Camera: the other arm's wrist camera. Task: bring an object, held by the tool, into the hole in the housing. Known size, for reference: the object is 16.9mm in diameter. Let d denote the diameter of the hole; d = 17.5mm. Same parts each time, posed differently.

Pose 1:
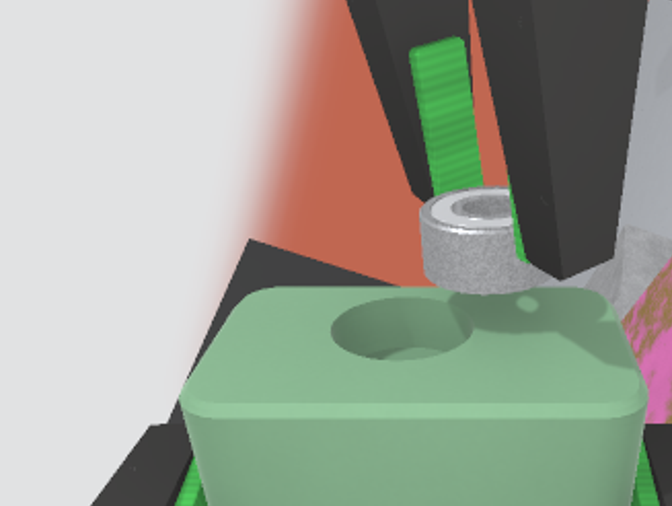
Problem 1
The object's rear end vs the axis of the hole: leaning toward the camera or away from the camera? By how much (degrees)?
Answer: toward, 1.3°
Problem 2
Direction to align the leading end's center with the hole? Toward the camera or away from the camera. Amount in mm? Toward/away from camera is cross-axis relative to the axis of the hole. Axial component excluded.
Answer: toward, 6 mm
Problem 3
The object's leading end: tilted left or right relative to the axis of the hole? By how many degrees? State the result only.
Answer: right, 2.6°
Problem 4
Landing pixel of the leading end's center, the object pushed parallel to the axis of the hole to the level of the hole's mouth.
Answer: (490, 306)

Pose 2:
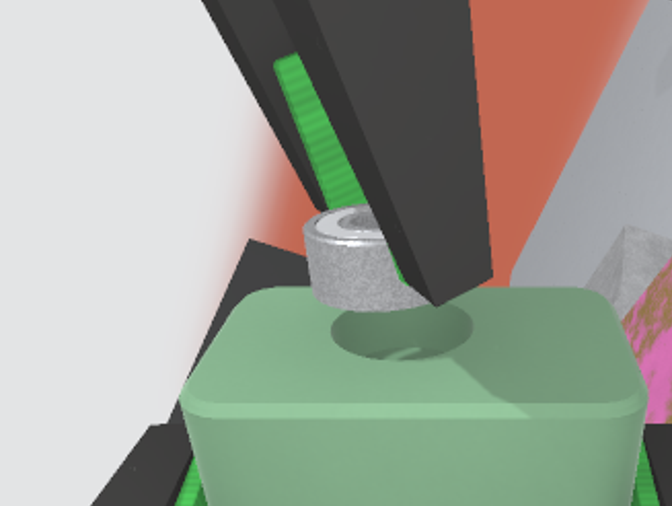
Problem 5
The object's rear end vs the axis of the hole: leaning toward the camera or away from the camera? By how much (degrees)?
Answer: away, 2.8°
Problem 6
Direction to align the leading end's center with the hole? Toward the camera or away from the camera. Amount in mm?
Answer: away, 1 mm
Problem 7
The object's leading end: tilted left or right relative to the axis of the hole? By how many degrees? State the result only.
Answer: right, 1.5°
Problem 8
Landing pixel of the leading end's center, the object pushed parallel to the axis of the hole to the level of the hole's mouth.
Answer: (388, 329)

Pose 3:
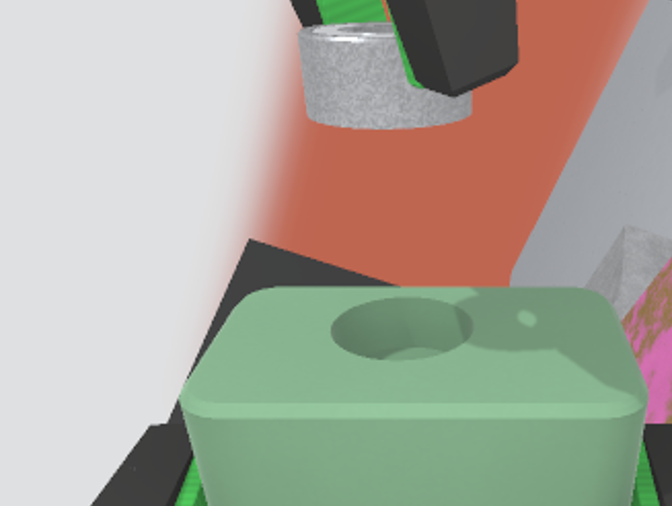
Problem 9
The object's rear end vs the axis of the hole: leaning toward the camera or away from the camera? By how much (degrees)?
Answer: 0.0°
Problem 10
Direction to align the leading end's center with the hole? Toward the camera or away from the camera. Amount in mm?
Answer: 0 mm
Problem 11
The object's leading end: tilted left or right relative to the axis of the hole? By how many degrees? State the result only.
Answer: 0.0°
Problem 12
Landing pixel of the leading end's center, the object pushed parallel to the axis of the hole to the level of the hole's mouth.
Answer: (402, 326)

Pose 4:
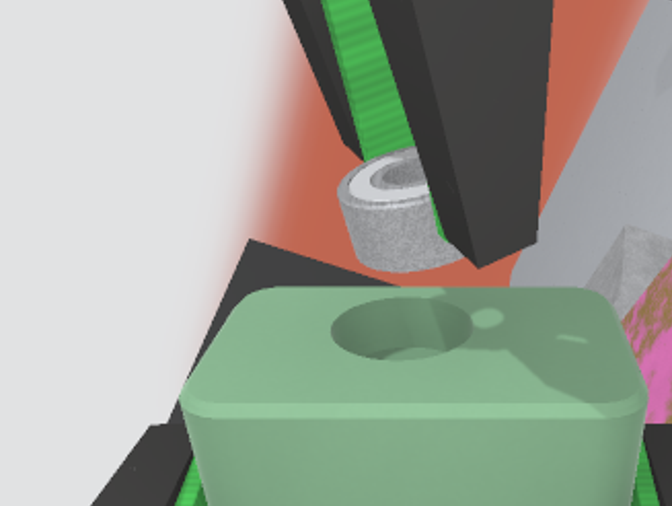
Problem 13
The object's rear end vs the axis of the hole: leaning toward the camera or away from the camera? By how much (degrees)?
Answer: toward, 5.9°
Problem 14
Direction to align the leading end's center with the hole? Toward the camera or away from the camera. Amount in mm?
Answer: toward, 1 mm
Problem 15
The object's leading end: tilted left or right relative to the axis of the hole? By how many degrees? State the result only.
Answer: right, 10.8°
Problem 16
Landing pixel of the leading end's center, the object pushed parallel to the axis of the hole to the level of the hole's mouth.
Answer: (428, 320)
